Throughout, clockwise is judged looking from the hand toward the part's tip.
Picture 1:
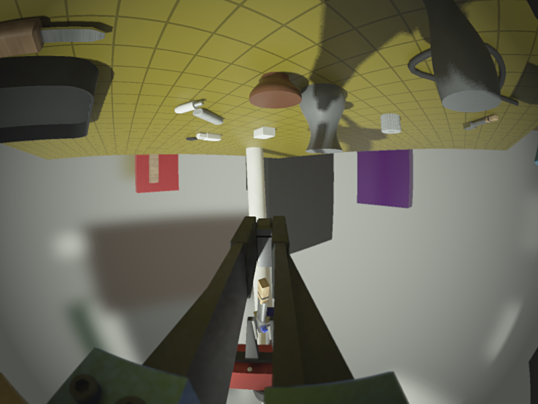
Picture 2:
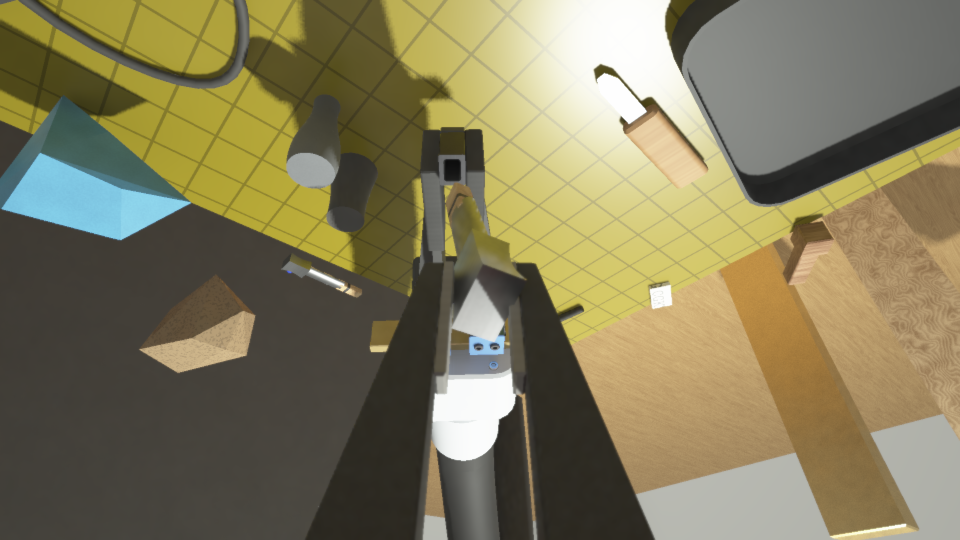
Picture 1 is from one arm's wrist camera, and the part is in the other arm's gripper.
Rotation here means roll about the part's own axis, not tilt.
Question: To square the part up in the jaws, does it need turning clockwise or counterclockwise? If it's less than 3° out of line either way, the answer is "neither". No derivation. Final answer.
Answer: counterclockwise
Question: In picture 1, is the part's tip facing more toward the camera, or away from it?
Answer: toward
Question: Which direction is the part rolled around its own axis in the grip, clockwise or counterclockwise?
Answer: clockwise
